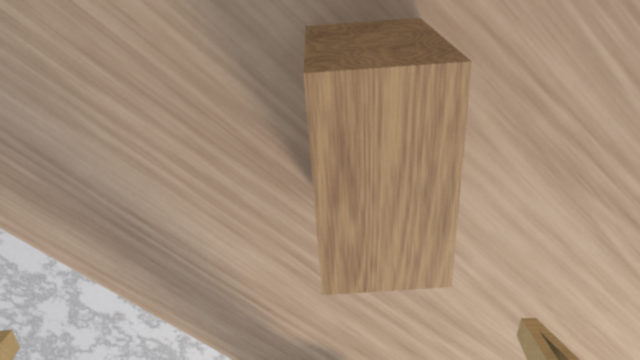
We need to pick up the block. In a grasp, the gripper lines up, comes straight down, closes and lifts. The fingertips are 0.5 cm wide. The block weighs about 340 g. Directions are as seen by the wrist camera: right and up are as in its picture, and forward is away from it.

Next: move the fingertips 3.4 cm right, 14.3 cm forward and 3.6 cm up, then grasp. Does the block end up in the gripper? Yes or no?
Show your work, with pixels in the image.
Open fingertips: (267, 171) and (466, 167)
Their height above the table: 4.6 cm
Way in: clear.
The fingers overlap it by 4.4 cm from their tips.
Width at the pads: 6.0 cm
Once gripped, the pads press on it head-on.
Weight: about 340 g
Center of mass: (374, 148), 1.2 cm horizontally from the middle of where it's gripped
The pads can hold that.
Answer: Yes

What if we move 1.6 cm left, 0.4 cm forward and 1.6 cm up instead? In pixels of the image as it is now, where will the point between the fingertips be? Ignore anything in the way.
(195, 252)
